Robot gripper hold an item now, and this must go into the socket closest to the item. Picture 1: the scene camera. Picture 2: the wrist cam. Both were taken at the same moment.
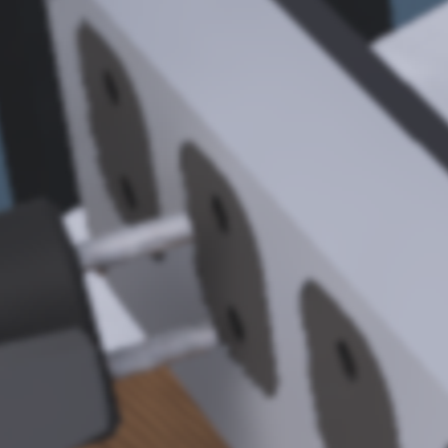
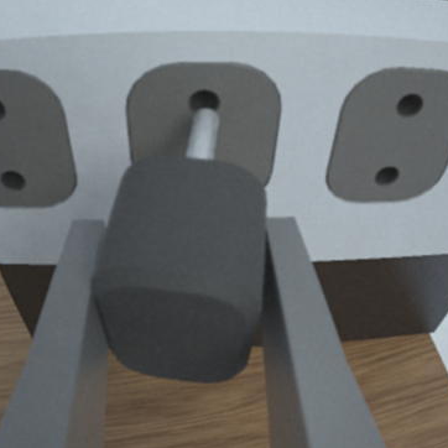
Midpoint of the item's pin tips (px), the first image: (205, 279)
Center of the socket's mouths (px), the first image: (228, 270)
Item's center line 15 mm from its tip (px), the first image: (101, 311)
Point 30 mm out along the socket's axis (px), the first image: (26, 340)
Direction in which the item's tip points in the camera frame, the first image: [0.92, -0.28, 0.26]
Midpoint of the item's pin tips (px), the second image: (205, 154)
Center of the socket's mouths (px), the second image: (203, 142)
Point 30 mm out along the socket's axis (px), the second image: (210, 266)
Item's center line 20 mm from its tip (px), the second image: (191, 239)
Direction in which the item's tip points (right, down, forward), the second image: [0.14, -0.73, 0.67]
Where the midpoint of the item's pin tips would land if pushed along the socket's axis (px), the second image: (204, 142)
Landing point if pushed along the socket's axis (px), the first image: (229, 271)
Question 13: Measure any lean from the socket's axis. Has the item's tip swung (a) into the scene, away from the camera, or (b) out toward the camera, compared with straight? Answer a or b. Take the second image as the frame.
b
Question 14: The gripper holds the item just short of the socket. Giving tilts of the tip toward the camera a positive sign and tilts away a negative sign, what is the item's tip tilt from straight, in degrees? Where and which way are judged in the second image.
+3°
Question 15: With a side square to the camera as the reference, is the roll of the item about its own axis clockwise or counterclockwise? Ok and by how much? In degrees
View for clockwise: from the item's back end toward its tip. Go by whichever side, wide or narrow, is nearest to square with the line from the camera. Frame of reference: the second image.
6 deg counterclockwise
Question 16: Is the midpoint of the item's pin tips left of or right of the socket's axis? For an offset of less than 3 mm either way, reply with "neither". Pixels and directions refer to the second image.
neither
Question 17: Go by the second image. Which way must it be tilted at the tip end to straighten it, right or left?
left
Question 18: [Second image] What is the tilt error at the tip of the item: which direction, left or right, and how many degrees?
Right, 9°
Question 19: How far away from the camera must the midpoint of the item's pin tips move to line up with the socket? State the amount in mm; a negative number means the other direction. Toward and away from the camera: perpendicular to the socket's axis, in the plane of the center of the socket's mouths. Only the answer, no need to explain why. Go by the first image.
0.3
